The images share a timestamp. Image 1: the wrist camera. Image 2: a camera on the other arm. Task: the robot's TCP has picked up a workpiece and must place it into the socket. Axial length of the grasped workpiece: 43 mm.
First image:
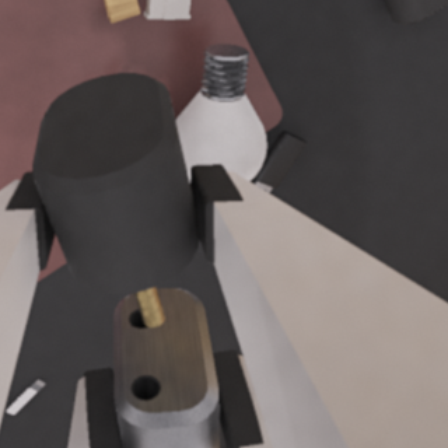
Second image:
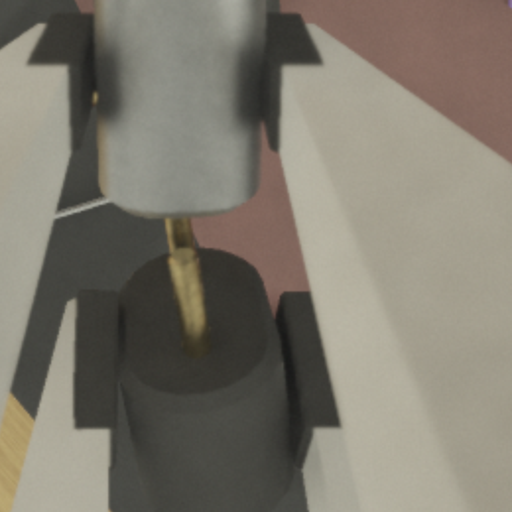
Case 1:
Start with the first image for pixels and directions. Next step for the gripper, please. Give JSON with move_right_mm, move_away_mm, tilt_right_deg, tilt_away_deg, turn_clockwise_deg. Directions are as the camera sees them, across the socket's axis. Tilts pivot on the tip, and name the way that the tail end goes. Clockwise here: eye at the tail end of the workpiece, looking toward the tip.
{"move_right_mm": -3.4, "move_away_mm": -5.9, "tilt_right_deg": 8, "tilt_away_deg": -1, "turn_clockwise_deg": 0}
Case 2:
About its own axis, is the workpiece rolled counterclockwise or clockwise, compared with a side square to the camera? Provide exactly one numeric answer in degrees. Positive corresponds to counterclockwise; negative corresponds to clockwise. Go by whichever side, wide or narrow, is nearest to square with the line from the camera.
-9
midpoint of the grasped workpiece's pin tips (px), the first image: x=152, y=287
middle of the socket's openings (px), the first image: x=143, y=351
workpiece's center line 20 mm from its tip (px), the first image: x=130, y=216
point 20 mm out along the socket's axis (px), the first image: x=135, y=284
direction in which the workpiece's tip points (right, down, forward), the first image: [0.25, 0.82, 0.52]
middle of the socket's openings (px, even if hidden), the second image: x=202, y=162
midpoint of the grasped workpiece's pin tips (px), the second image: x=177, y=220
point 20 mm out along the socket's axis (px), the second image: x=201, y=281
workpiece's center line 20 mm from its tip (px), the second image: x=194, y=326
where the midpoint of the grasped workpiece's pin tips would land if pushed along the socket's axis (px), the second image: x=177, y=145
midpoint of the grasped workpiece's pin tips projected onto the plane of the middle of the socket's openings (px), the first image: x=156, y=328
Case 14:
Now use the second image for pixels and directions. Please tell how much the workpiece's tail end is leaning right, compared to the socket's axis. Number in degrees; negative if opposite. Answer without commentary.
8
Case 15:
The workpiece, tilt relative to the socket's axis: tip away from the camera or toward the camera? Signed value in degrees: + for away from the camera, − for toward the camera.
-1
